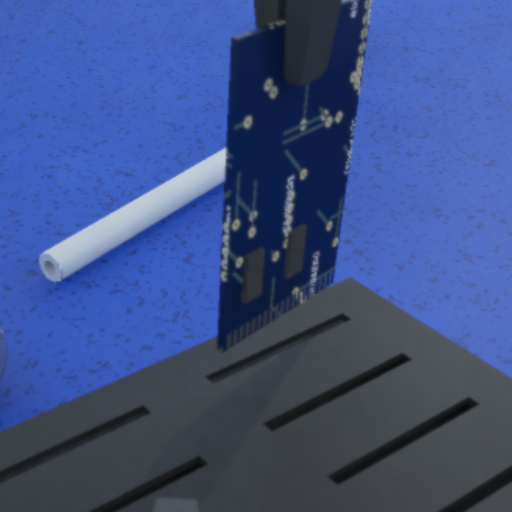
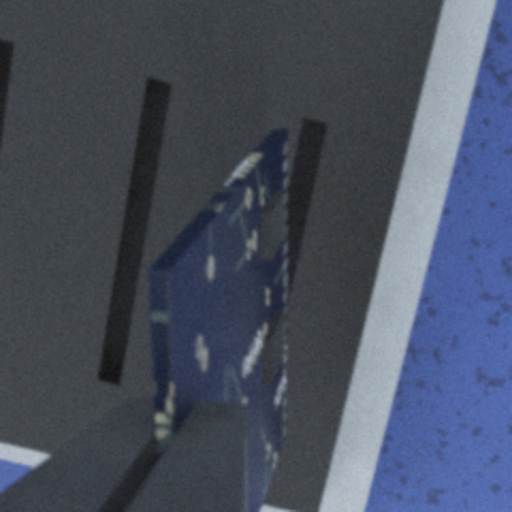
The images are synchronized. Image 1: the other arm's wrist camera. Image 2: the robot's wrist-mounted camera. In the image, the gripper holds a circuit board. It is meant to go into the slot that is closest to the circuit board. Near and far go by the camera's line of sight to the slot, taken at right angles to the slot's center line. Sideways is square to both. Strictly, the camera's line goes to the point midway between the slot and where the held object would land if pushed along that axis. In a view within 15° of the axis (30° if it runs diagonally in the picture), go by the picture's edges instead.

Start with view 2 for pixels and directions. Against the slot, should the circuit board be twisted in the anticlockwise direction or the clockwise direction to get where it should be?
clockwise
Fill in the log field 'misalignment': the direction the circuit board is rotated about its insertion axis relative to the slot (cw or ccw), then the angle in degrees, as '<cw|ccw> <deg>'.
ccw 11
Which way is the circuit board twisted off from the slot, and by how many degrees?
Counterclockwise, 11°
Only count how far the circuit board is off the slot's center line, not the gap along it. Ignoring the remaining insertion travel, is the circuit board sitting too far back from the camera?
No.
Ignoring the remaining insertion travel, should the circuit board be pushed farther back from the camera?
Yes.
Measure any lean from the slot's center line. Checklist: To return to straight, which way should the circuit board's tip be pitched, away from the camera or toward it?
The tip should be pitched 2° away from the camera.
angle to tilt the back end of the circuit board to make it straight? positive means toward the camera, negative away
+2°
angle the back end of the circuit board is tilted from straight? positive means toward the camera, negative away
-2°
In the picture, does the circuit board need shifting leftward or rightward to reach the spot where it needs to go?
It needs shifting leftward.
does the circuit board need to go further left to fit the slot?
yes
